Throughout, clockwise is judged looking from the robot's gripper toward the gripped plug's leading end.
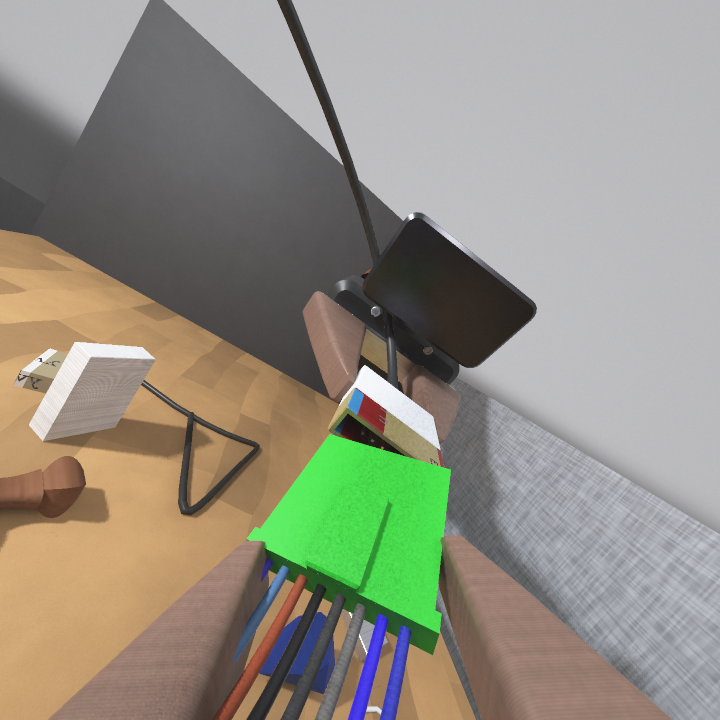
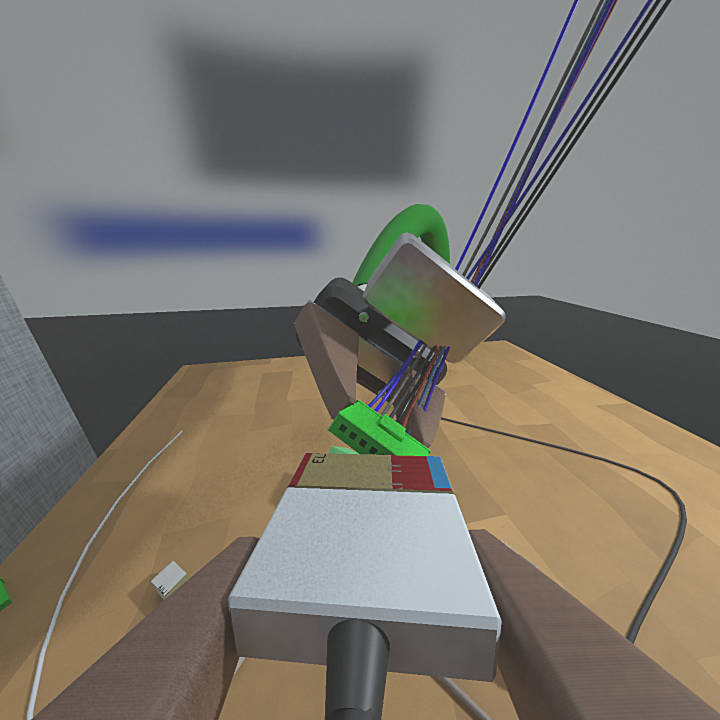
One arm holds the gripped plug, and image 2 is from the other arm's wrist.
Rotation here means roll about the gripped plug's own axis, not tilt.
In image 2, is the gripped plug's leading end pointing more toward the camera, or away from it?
Toward
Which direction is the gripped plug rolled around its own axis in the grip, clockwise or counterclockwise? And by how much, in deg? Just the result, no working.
1° clockwise
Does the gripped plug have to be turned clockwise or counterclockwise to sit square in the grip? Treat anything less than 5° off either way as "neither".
neither
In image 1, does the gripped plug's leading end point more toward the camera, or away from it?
Away
